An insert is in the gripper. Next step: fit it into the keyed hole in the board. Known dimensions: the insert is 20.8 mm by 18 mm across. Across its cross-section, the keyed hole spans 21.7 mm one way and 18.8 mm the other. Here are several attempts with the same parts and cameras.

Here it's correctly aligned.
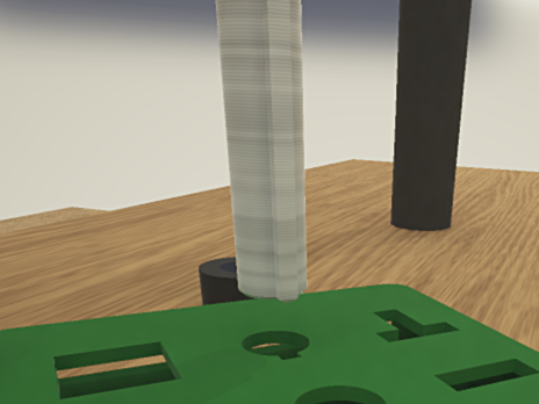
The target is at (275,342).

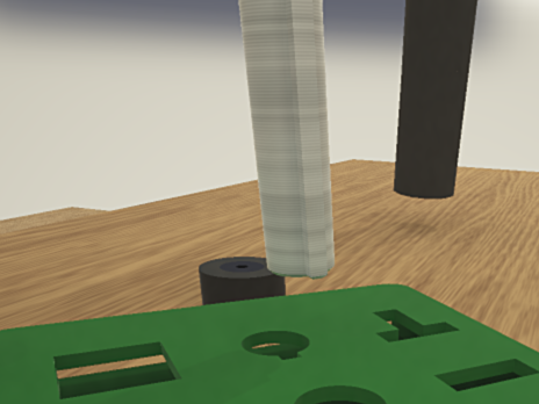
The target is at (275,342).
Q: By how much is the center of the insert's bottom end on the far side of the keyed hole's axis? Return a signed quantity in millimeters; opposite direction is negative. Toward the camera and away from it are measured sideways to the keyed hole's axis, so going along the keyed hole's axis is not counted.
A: 3.3
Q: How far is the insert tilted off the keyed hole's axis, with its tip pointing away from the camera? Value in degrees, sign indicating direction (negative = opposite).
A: 1
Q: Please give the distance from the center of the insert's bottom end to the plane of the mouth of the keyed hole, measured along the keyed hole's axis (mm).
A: 19.7 mm

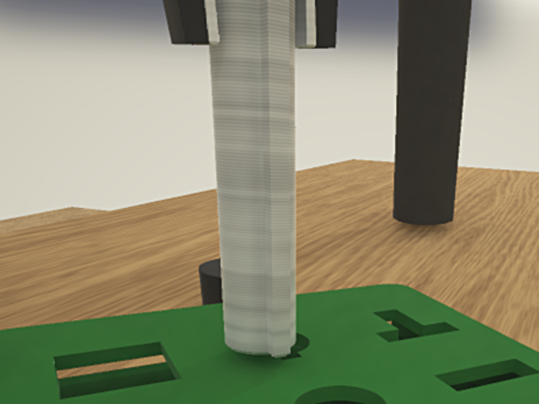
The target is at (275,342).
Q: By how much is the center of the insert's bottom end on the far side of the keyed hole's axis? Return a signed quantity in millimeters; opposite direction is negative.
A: -8.8
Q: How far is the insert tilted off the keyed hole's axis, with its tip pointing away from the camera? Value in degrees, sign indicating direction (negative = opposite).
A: -3
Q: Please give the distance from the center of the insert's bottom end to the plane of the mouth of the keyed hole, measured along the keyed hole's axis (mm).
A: 3.0 mm

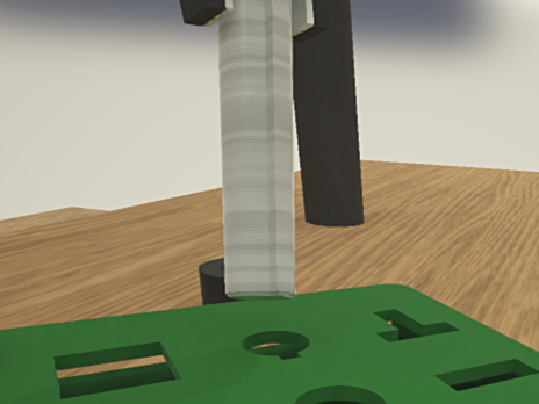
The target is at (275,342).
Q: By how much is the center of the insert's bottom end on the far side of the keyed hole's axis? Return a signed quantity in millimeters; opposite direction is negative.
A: -2.8
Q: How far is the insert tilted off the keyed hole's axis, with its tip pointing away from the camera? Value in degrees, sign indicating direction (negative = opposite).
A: -21
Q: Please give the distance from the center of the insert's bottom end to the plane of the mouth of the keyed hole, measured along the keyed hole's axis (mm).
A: 13.6 mm

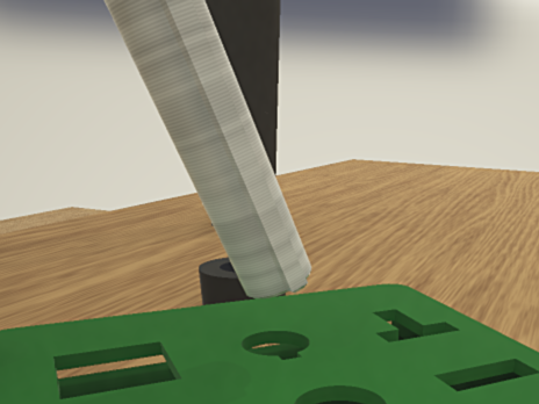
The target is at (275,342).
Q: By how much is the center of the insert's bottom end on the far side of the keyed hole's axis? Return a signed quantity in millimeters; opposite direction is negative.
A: -5.2
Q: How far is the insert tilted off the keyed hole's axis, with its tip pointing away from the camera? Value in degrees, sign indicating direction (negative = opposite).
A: 4
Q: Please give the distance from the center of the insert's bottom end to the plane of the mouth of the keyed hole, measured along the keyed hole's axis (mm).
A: 18.2 mm

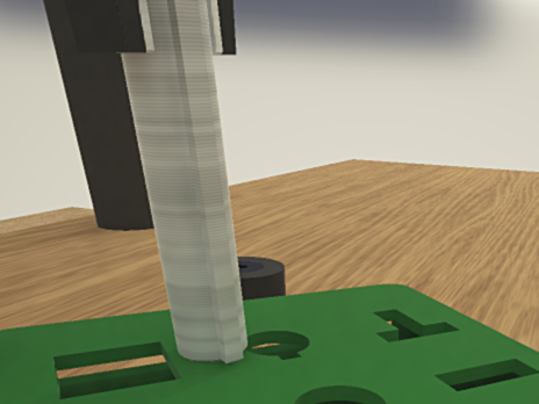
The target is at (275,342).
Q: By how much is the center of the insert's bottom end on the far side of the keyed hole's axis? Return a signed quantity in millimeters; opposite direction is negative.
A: -4.2
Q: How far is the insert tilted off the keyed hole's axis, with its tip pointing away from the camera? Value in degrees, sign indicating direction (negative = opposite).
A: 2
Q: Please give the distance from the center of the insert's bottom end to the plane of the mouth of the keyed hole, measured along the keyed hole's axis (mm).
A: 0.6 mm

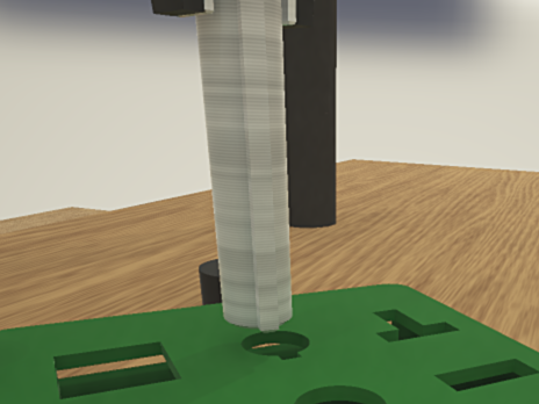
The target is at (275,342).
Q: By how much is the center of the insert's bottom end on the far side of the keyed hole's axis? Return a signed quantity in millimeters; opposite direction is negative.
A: -1.4
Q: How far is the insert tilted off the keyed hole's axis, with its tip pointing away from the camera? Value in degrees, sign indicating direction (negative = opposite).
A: 0
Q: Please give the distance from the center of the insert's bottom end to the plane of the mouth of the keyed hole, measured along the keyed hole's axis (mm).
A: 7.5 mm

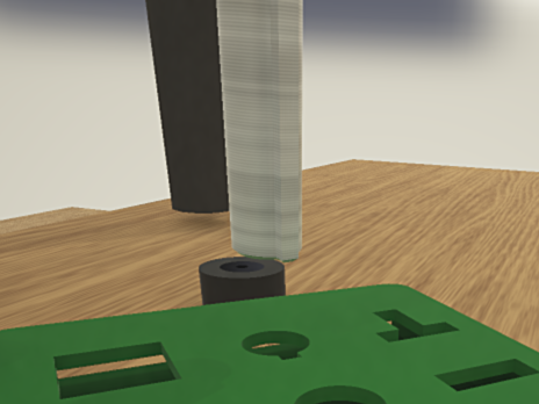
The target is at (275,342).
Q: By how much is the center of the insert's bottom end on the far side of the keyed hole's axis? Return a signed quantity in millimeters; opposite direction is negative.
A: 2.7
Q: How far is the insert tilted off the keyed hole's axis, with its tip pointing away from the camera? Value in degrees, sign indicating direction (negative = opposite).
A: 4
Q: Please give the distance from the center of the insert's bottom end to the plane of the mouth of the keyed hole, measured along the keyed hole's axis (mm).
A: 24.7 mm
